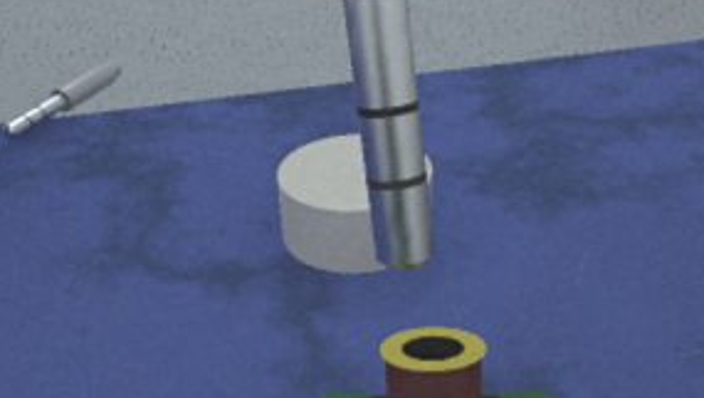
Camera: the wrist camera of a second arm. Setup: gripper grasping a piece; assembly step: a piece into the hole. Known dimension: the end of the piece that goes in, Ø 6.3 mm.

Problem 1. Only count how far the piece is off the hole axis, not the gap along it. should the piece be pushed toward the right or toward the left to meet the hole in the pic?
toward the right
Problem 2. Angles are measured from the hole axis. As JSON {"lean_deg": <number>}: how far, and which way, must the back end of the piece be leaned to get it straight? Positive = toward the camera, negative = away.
{"lean_deg": -2.6}
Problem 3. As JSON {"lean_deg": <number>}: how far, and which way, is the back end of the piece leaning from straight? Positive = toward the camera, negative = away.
{"lean_deg": 2.6}
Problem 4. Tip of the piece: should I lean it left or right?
Left.
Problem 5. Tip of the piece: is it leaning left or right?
Right.
